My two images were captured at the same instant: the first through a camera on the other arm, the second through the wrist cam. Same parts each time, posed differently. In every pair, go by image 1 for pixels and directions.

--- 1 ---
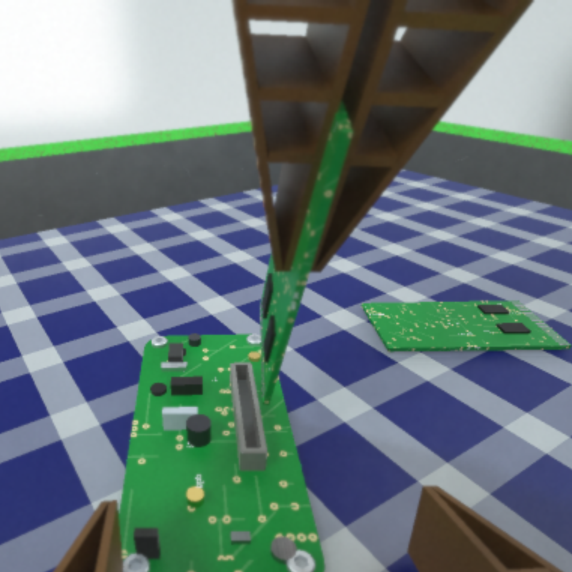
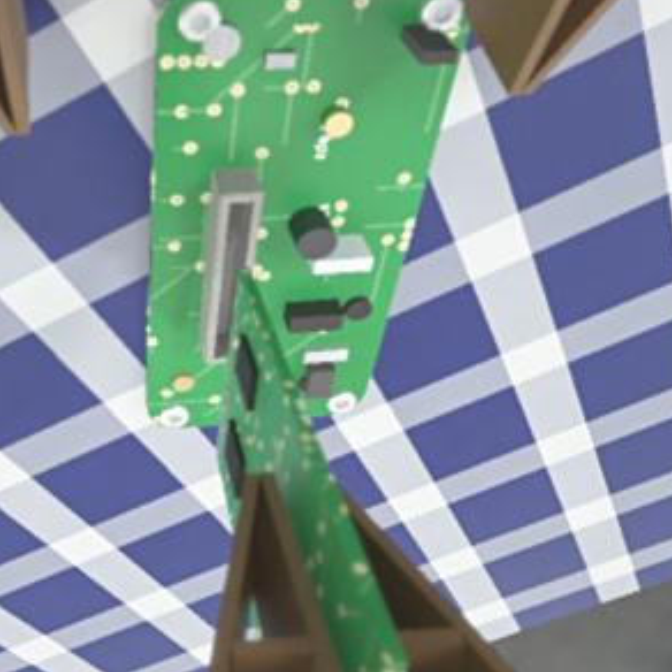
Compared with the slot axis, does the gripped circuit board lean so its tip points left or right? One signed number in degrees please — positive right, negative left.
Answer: -6
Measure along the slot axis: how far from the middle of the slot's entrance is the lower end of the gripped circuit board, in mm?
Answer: 17.4 mm

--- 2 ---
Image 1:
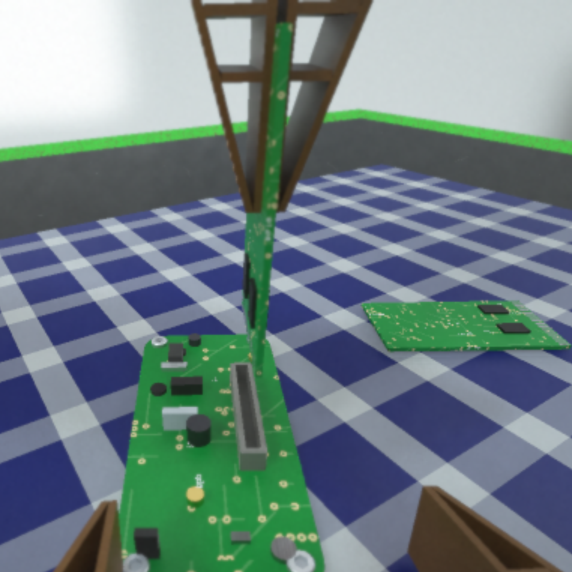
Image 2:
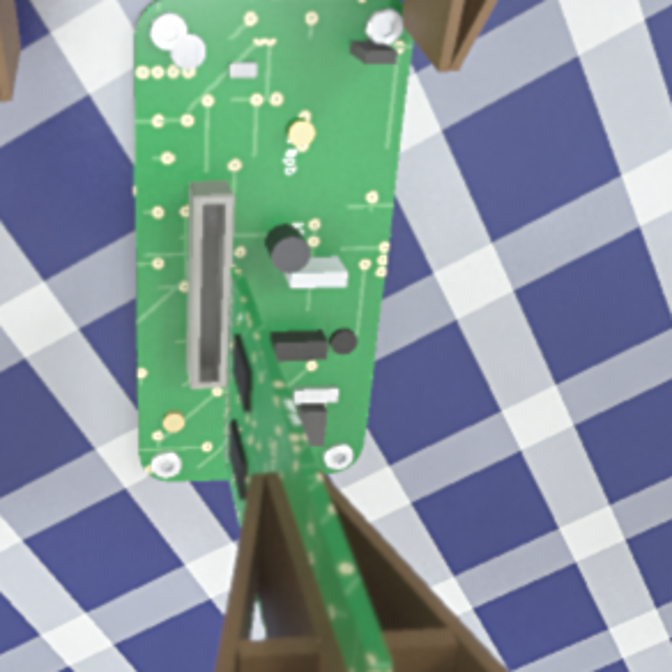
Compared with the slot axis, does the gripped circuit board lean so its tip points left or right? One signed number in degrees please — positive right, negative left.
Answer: 0
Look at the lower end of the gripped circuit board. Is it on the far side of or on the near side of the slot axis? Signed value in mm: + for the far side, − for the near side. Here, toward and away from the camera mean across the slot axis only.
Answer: -0.4
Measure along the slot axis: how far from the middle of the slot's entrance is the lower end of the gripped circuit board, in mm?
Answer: 22.0 mm
